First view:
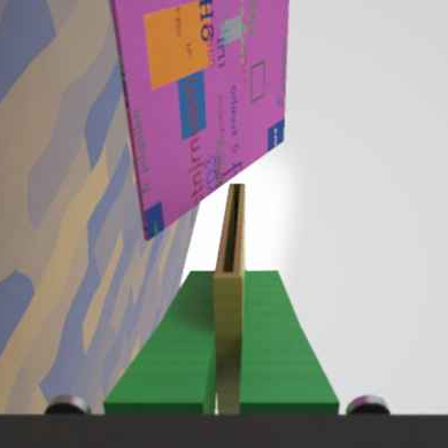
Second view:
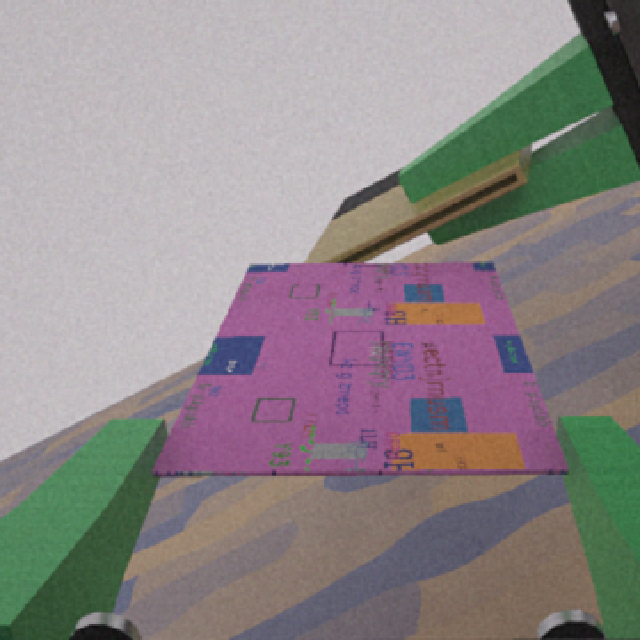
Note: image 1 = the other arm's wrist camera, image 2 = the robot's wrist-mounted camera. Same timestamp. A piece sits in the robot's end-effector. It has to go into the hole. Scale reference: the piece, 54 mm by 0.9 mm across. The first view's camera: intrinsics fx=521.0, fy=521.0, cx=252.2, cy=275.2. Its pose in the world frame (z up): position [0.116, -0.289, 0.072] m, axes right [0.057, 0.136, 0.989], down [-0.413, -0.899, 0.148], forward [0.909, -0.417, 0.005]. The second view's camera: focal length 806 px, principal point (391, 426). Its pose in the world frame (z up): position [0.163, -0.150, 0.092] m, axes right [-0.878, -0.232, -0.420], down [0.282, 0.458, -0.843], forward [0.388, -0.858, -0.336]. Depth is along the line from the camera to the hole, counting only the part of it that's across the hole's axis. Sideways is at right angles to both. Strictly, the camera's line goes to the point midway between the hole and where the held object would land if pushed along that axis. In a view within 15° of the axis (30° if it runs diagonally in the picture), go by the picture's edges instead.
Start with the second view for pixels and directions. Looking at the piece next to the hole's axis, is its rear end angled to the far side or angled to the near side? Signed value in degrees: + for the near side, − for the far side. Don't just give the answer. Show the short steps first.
Tip at (371, 264)
50 mm back along its center line: (366, 358)
If it were straight, that would be at (316, 382)
The difference has a component of 39.6 px to the near side
At about 4.87 px/mm, that's 39.6 / 4.87 = 8.1 mm
Its rear end leans asin(8.1 / 50) = 9° that way, so its tip points to the far side
Final answer: 9
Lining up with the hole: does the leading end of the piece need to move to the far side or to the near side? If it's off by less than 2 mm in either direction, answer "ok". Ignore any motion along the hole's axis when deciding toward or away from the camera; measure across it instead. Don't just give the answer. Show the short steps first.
The second view: tip at (371, 264), hole at (404, 232)
The first view: tip at (225, 183), hole at (233, 217)
Let g be the gap along the axis, d the offset away from the second view's camera, and s the offset to the right in the second view
s ≈ -3.6 mm
In the second view it looks 9.2 mm out along the axis: 0.4 g + 0.92 d + 0.02 s = 9.2
In the first view it looks 7.5 mm out along the axis: 0.95 g + 0.26 d - 0.18 s = 7.5
Solving: g = 5.1 mm, d = 7.9 mm
Final answer: Near side
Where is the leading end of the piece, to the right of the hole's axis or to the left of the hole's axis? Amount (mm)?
Left, 3.6 mm
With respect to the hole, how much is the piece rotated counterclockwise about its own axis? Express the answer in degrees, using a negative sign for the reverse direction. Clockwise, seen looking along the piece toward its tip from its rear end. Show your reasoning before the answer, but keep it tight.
Across its tip, its midline runs from (256, 265) to (486, 264)
Matched to the hole, that would run from (275, 318) to (474, 207)
So it's rolled about 30° clockwise
Final answer: -30
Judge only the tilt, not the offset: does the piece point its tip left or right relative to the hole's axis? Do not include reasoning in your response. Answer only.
Left
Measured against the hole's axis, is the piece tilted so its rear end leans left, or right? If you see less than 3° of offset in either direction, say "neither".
Right
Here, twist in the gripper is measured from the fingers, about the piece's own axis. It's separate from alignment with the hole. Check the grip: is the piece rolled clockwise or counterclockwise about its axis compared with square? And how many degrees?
0°
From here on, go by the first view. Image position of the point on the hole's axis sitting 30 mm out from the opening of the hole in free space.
(231, 59)
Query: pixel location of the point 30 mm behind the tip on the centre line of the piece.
(221, 32)
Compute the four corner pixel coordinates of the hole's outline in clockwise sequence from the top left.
(233, 184), (240, 184), (233, 270), (222, 270)
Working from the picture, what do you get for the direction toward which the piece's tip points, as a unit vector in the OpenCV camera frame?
[0.00, 0.81, 0.59]
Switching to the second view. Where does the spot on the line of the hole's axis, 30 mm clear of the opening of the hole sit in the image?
(379, 291)
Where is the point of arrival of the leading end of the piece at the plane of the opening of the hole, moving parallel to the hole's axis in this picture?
(376, 255)
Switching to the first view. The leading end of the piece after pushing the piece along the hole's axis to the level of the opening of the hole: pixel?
(226, 205)
